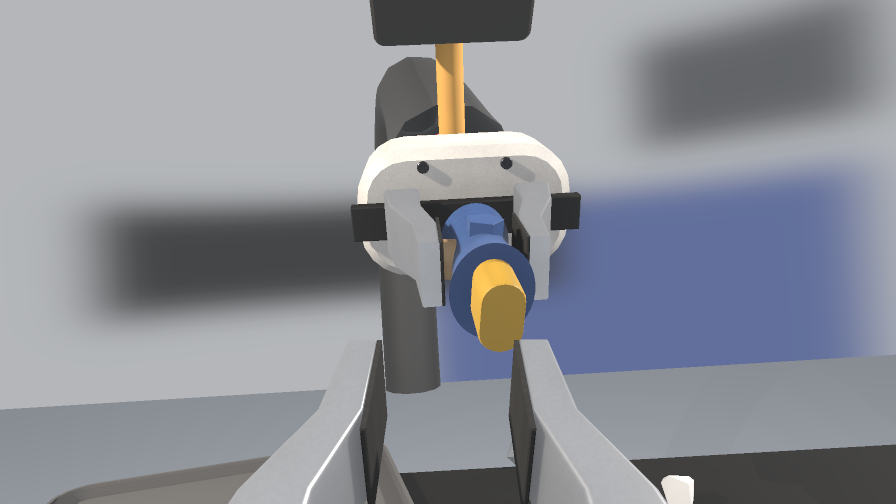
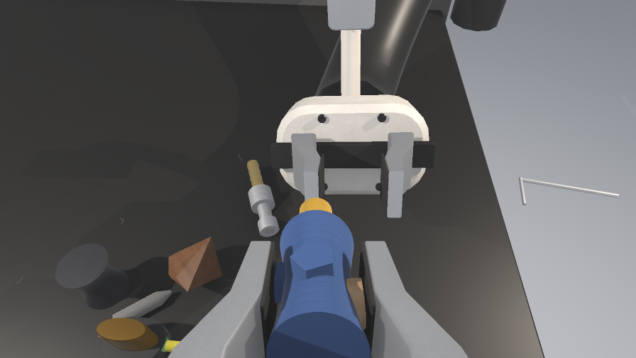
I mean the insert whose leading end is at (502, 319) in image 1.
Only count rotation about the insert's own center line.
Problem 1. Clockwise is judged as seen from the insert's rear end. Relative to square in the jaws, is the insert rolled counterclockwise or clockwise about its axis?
counterclockwise

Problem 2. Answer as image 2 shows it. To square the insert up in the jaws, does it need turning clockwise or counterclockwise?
clockwise

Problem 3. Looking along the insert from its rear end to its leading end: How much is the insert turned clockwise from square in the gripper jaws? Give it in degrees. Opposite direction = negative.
-5

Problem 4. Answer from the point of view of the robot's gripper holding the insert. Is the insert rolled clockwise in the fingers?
no
